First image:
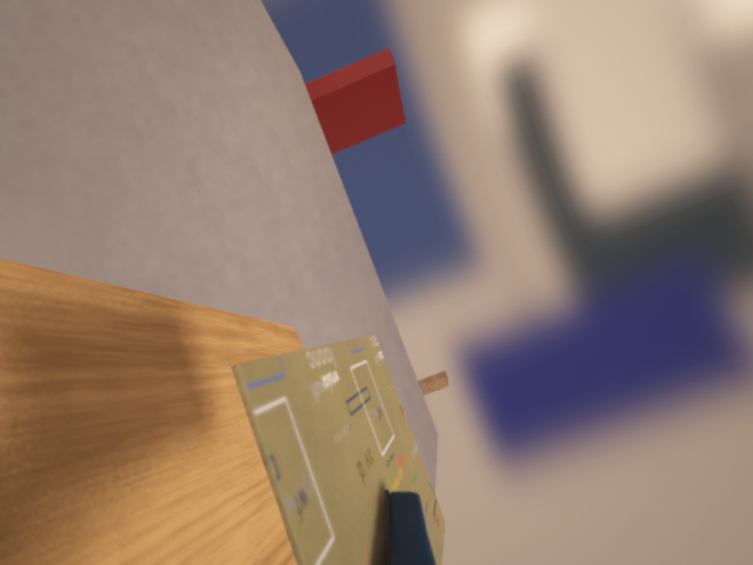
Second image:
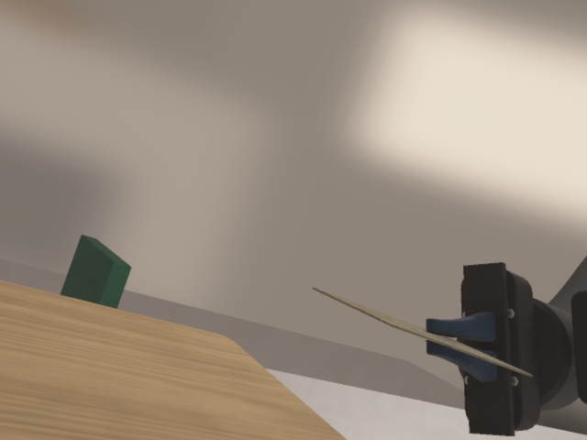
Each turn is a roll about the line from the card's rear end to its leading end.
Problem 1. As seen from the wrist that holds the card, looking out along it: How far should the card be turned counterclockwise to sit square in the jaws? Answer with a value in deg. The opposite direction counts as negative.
-21
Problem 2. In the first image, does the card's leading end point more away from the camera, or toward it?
Away
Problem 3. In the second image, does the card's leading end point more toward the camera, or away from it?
Toward
